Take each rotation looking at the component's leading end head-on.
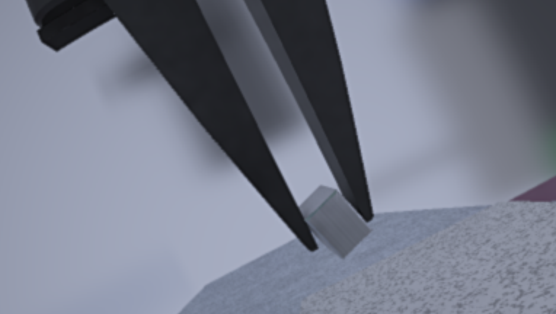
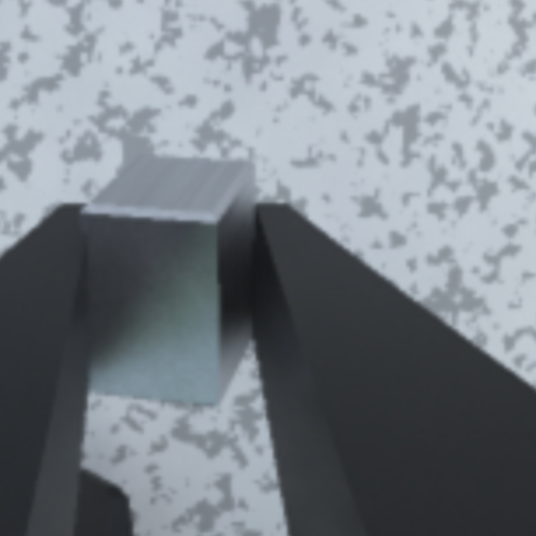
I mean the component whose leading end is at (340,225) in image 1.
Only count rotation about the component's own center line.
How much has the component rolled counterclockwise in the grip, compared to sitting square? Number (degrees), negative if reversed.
+17
